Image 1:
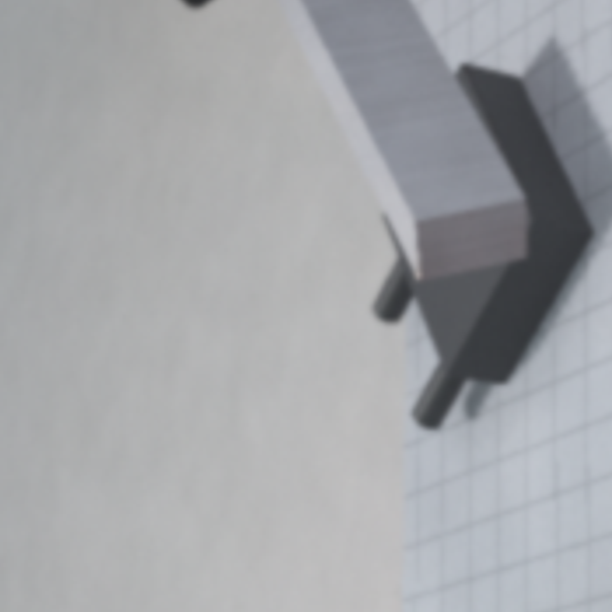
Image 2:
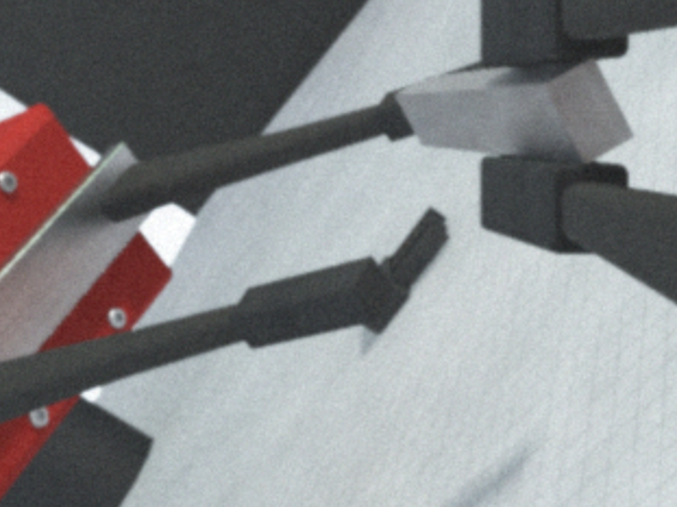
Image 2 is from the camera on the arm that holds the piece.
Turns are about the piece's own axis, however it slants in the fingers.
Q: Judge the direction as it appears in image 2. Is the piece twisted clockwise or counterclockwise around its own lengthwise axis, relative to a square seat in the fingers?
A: counterclockwise

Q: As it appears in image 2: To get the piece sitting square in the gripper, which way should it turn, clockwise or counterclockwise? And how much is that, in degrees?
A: clockwise, 29°

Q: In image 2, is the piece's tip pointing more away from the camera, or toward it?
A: away

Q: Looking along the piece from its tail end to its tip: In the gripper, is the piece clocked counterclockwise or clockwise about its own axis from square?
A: counterclockwise
